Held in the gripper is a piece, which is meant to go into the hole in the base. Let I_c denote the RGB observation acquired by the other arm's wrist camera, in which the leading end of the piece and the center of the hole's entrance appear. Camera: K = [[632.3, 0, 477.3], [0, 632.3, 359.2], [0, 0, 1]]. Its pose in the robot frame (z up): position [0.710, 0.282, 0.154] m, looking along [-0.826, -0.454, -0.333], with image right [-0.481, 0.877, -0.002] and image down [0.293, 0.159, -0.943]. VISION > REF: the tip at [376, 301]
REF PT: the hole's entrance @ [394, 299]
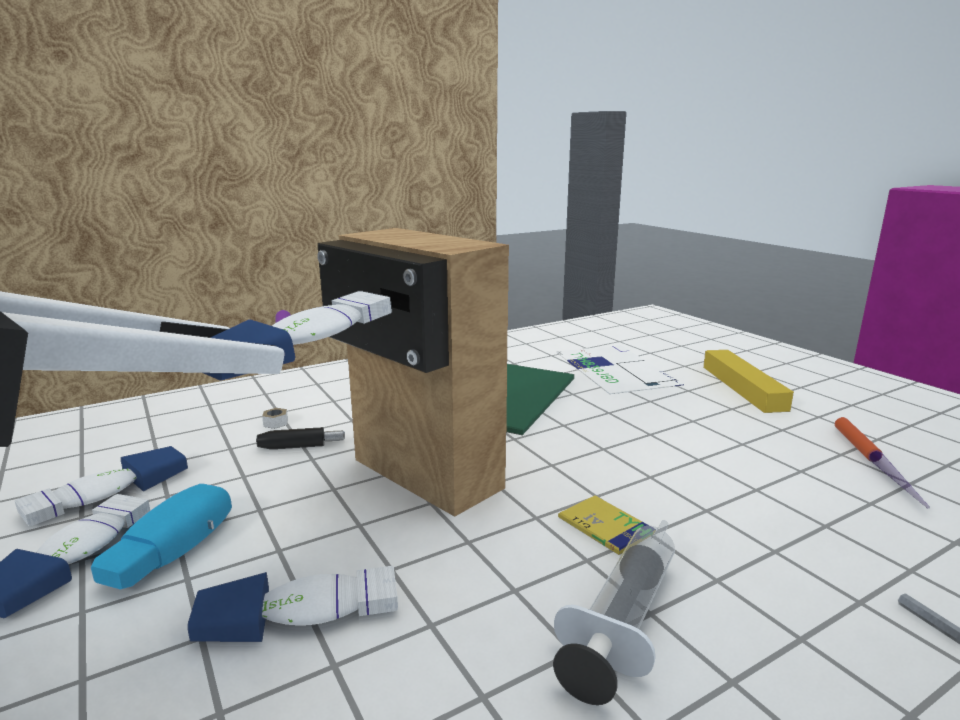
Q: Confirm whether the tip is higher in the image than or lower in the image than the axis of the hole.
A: higher

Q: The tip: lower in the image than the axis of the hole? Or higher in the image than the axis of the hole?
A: higher

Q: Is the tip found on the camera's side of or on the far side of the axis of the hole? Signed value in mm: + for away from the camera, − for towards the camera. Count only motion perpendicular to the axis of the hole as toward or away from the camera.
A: -5.8

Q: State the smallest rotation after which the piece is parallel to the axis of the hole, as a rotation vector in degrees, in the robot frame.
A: [-1, -5, -4]

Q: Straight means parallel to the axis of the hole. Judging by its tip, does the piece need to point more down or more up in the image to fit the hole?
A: down

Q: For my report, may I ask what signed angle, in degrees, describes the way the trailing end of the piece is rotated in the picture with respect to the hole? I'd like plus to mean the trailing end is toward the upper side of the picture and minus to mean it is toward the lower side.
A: -6°

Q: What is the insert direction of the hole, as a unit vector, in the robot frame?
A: [-0.96, 0.27, 0.00]

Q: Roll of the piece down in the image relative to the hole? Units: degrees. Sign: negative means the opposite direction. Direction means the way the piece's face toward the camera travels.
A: -1

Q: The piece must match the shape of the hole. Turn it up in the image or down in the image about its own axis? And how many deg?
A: down, 1 degree

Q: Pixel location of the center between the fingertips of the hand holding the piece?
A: [253, 349]

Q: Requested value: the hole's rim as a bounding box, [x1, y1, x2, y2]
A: [380, 287, 409, 312]

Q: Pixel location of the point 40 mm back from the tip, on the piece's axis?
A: [281, 335]

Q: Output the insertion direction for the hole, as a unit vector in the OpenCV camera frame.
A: [0.70, -0.24, 0.67]

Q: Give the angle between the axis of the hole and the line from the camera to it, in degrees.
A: 53 degrees

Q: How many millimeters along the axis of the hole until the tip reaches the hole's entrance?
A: 12.7 mm

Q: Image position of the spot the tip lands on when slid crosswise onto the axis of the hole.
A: [367, 305]

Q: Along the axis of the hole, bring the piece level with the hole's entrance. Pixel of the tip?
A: [403, 295]
